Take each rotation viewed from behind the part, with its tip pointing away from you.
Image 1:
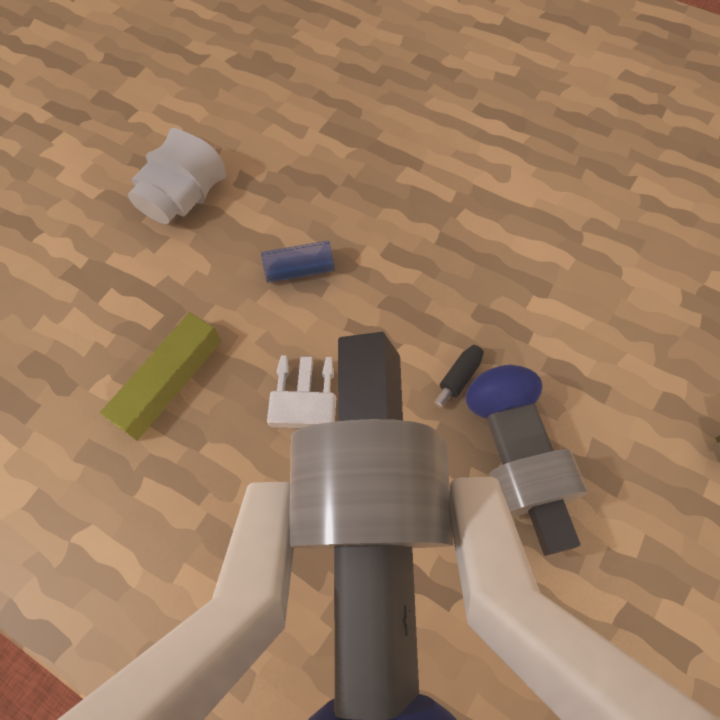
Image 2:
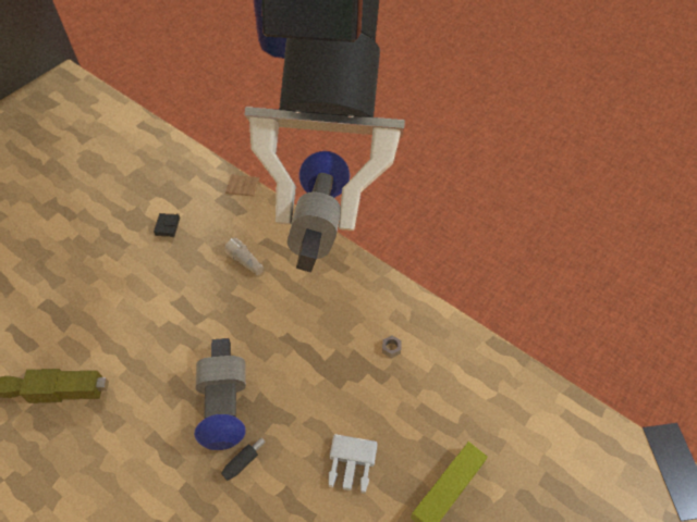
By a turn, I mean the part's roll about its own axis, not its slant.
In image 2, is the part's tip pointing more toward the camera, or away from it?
toward

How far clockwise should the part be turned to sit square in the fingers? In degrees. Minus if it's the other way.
15
